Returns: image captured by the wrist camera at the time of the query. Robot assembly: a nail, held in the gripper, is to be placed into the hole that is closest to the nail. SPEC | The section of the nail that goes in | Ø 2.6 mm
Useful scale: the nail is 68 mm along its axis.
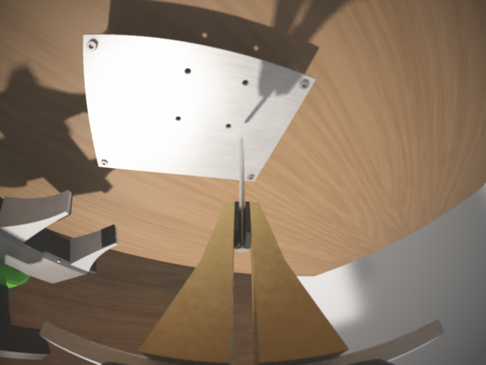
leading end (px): [241, 136]
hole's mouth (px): [228, 126]
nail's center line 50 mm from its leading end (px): [242, 212]
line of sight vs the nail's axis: 43.1°
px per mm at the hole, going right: 1.7
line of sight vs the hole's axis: 39.3°
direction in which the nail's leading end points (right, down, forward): [0.00, -0.82, 0.57]
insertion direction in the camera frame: [-0.13, -0.80, 0.59]
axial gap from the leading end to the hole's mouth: 7 mm
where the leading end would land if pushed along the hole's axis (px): [239, 128]
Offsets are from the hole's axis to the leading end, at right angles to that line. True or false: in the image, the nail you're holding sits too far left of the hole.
False
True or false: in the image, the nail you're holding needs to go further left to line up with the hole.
True
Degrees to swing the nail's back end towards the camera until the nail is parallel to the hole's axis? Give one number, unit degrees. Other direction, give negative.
0.4
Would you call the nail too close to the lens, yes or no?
No
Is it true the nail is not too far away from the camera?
No
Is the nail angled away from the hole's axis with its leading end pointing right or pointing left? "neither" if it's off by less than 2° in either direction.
right
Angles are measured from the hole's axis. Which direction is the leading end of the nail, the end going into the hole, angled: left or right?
right
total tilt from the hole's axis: 7.8°
